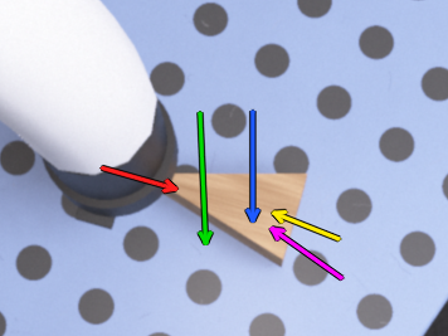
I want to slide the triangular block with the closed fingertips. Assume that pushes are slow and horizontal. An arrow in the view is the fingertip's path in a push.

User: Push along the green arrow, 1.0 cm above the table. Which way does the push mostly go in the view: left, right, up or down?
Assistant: down

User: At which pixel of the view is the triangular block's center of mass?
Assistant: (245, 208)

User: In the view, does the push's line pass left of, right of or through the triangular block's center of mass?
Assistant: Left of it

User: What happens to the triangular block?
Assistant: It slides, and turns counterclockwise by about 55° (seen from above).
